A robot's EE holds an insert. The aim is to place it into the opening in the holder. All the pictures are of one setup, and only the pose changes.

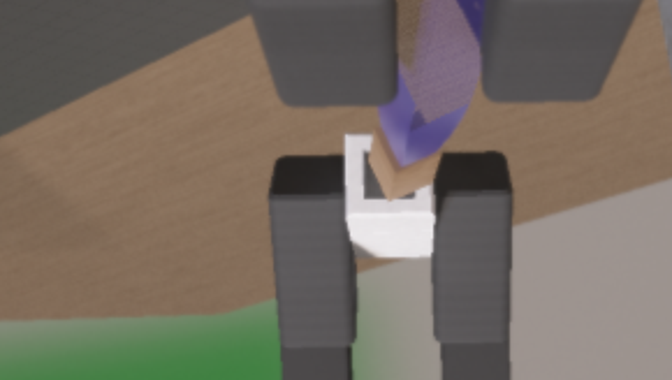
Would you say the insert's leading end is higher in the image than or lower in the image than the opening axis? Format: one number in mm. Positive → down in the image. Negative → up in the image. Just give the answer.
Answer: 0.6

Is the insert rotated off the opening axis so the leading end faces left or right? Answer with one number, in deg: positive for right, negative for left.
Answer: -5.0

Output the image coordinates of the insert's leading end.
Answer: (399, 173)

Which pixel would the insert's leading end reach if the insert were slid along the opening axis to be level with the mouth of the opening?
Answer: (400, 178)

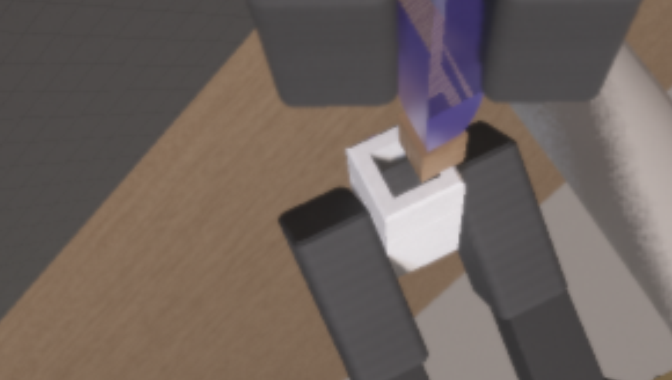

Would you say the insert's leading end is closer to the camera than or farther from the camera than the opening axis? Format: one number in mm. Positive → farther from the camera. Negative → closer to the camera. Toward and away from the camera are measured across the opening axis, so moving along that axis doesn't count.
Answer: 1.4

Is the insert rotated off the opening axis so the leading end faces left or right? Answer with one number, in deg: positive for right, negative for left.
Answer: 0.0

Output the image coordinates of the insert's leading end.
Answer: (431, 152)

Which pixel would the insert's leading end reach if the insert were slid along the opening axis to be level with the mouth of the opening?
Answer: (431, 153)

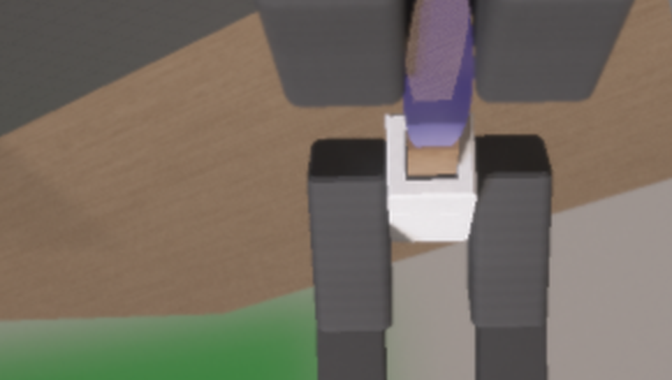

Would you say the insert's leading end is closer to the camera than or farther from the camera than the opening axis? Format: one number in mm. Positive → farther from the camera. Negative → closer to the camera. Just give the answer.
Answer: 0.0

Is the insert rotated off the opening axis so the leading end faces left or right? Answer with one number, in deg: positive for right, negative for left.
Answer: 0.0

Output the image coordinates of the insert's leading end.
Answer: (431, 152)

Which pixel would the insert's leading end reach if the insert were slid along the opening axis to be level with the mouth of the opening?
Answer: (431, 154)

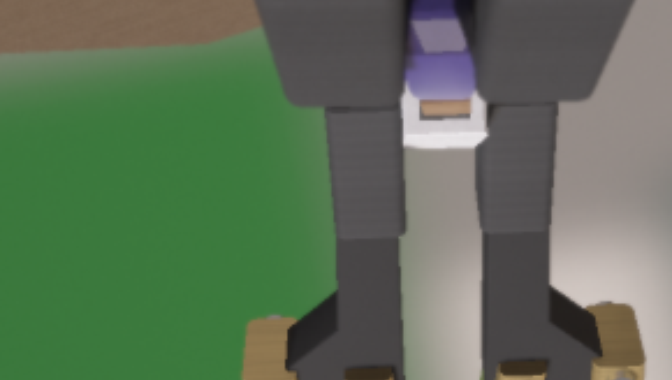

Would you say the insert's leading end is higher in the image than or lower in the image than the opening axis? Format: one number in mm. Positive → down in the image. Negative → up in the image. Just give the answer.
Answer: 0.3

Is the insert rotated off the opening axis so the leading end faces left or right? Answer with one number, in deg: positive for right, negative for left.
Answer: 3.3

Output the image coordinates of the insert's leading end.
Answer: (446, 91)

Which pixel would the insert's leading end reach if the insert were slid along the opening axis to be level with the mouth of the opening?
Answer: (444, 97)

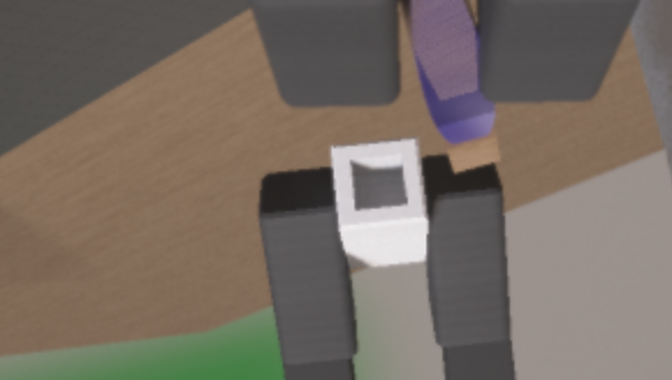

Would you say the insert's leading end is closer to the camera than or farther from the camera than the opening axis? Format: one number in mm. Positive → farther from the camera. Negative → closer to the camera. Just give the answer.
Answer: 4.1

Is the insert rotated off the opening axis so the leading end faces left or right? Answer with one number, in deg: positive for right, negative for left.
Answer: 6.5

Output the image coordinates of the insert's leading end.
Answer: (471, 144)

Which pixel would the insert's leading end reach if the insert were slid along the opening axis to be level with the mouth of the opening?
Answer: (470, 150)

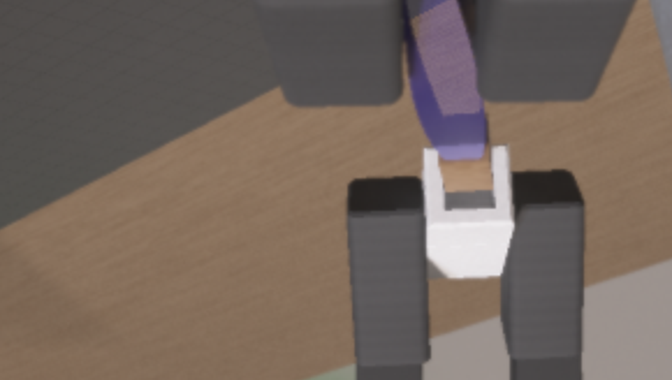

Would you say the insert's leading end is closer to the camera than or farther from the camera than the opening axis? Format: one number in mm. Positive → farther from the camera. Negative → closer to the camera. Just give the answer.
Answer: -0.1

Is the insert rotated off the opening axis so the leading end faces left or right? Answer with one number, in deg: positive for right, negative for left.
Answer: 5.9

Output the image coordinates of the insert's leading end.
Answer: (468, 168)

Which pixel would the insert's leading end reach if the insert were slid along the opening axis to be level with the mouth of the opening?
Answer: (466, 185)
